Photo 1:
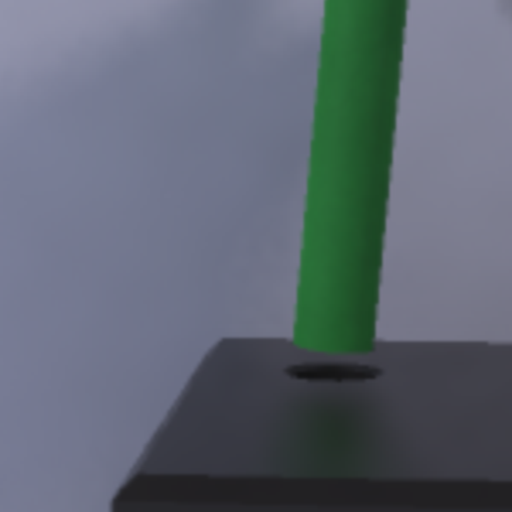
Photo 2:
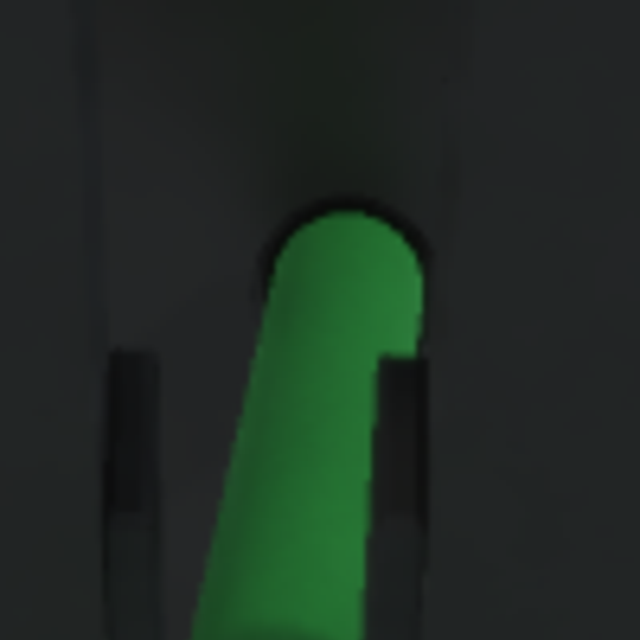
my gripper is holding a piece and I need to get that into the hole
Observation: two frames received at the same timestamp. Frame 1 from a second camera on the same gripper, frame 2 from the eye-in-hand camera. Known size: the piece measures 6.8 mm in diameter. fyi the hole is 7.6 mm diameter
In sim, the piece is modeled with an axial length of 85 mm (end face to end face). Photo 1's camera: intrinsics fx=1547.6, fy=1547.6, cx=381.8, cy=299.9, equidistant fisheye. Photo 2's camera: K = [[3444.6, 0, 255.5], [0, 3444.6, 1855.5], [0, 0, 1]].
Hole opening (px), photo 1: [333, 371]
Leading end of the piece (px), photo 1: [333, 345]
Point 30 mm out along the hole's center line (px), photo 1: [338, 15]
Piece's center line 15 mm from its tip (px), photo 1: [350, 168]
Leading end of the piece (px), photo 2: [347, 292]
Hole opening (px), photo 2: [345, 294]
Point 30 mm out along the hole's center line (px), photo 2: [352, 589]
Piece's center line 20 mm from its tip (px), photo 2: [312, 478]
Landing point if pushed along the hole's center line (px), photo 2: [347, 272]
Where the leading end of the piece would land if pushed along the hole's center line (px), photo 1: [332, 373]
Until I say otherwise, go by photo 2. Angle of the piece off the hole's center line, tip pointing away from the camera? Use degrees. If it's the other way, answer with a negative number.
1
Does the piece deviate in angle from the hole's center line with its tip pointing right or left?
Right
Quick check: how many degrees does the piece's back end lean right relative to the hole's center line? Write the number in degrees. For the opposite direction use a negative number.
-5
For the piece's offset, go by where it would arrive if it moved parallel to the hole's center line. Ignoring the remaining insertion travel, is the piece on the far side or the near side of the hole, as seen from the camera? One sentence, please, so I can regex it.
It is on the near side.
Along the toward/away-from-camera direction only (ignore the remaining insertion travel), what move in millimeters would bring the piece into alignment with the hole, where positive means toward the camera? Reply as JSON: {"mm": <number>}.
{"mm": -1.0}
